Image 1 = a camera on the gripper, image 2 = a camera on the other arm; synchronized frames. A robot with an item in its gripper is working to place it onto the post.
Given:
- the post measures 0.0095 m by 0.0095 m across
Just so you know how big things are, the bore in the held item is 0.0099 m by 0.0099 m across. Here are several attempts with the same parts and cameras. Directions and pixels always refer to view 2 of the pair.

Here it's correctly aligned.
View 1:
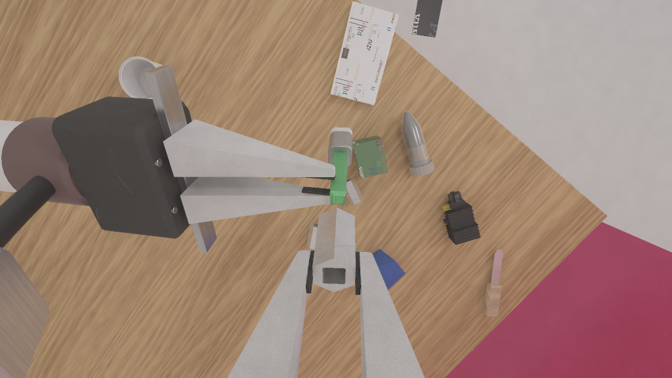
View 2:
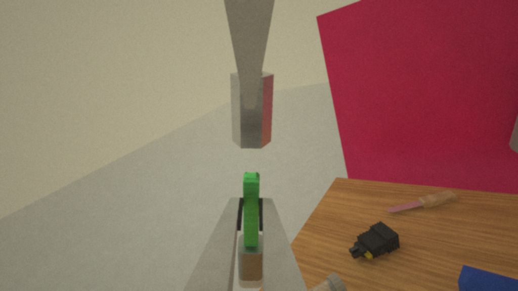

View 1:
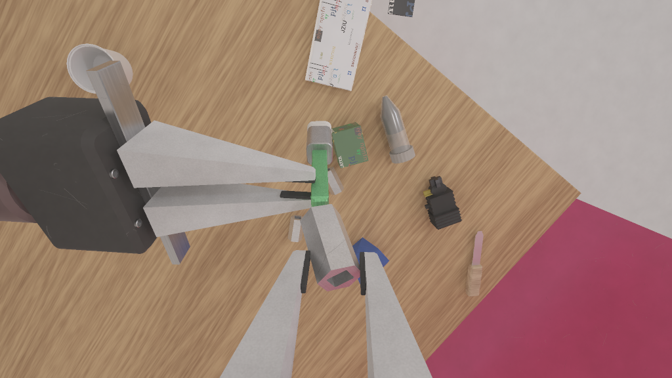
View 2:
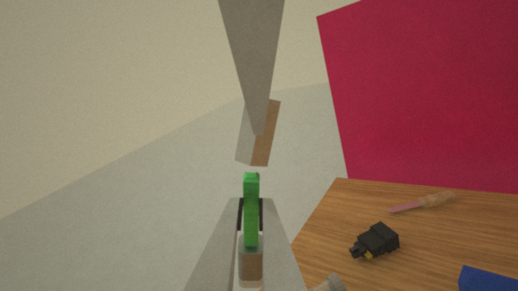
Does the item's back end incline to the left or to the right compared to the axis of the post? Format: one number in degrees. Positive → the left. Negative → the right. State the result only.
-10.3

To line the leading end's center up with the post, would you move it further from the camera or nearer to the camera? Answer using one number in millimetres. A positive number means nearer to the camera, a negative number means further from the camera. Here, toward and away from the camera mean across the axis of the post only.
0.0

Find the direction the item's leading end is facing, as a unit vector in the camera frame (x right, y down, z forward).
[-0.19, 0.96, 0.19]

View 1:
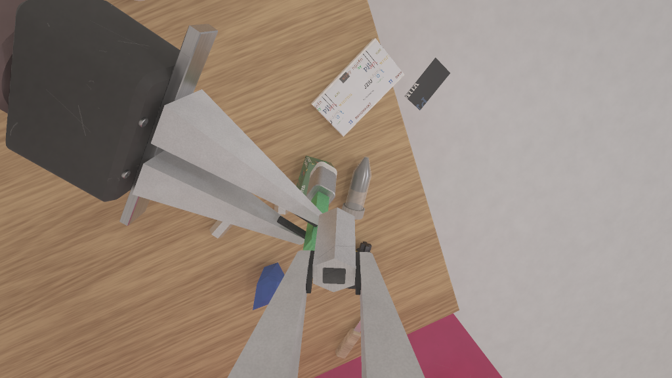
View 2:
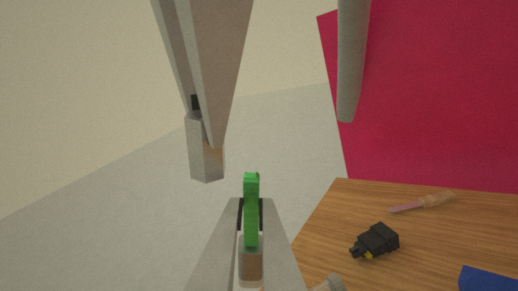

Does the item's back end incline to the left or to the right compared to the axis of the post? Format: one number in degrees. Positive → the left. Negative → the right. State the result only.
-0.2

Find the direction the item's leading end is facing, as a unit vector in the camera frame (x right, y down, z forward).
[-0.02, 0.90, 0.43]
